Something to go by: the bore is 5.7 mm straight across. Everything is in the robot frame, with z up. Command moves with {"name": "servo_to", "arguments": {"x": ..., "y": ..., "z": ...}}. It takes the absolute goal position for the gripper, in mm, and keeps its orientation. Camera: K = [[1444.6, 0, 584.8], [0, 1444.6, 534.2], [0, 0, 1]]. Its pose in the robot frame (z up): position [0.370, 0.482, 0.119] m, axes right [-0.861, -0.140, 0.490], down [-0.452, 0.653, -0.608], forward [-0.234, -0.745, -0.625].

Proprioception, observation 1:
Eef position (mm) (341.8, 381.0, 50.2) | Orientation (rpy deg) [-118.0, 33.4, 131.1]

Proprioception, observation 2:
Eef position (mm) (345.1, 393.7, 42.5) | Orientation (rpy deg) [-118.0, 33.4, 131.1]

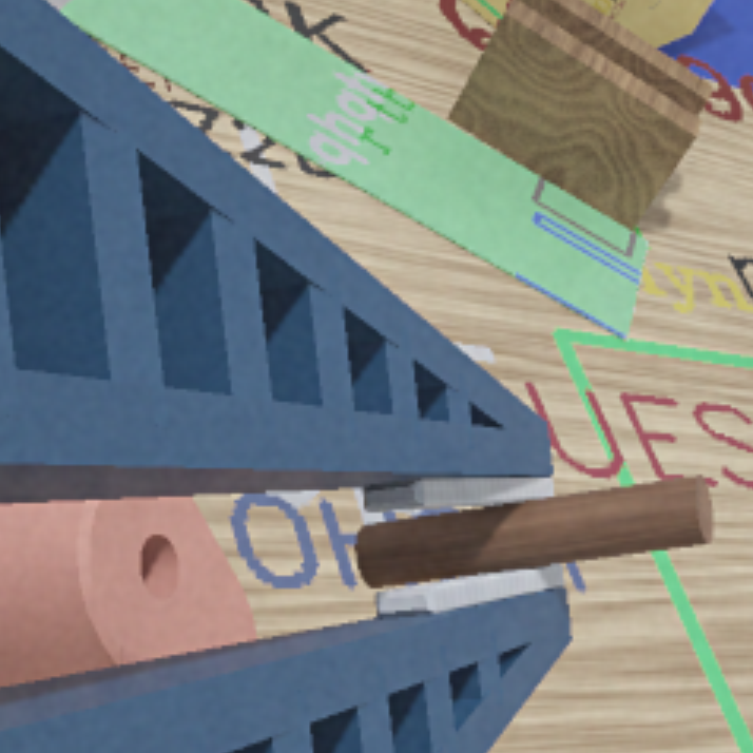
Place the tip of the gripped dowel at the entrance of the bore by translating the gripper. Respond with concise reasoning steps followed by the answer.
Now at (345.1, 393.7, 42.5)
Move by (14.5, -0.2, -12.6)
x: 345.1 + 14.5 = 359.6
y: 393.7 - 0.2 = 393.5
z: 42.5 - 12.6 = 29.9
=> {"name": "servo_to", "arguments": {"x": 359.6, "y": 393.5, "z": 29.9}}
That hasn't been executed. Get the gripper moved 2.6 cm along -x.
{"name": "servo_to", "arguments": {"x": 319.1, "y": 393.7, "z": 42.5}}
